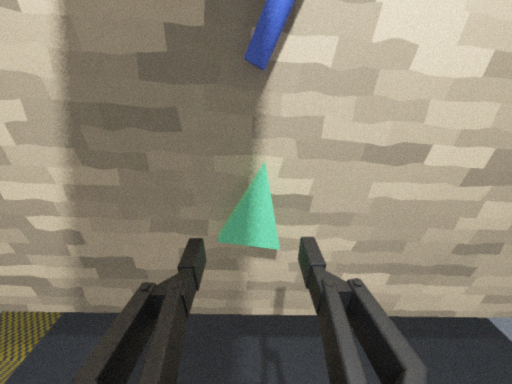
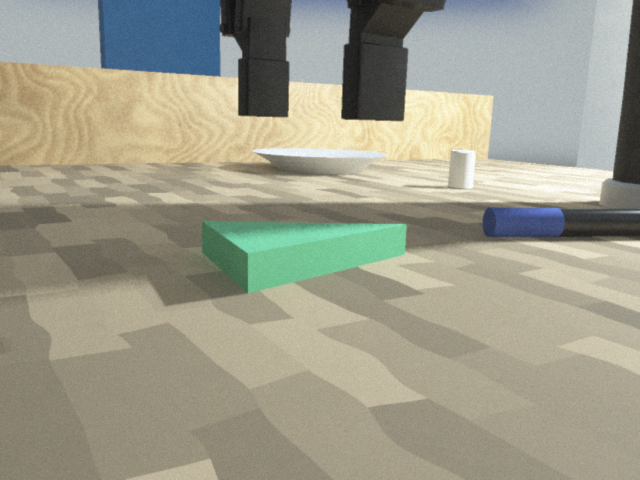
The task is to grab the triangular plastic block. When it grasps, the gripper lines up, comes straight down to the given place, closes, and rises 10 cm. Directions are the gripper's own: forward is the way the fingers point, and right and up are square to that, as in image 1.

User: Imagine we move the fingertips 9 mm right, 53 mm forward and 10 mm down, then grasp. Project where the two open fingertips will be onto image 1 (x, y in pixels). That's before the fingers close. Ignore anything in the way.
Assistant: (226, 218) and (295, 217)

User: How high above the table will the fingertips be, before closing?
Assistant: 8 mm

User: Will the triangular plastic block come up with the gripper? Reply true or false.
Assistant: false

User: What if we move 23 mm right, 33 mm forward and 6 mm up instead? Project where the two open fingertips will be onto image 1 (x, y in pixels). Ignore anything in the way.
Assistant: (239, 216) and (317, 215)

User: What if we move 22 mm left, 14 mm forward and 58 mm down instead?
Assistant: (191, 287) and (265, 285)

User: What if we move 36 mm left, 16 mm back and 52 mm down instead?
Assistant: (162, 316) and (250, 314)

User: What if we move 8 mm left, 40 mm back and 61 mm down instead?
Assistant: (192, 358) and (291, 356)

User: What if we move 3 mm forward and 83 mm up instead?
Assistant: (188, 129) and (312, 129)

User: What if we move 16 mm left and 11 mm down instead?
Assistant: (185, 261) and (276, 259)

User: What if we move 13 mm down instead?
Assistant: (207, 262) and (297, 261)
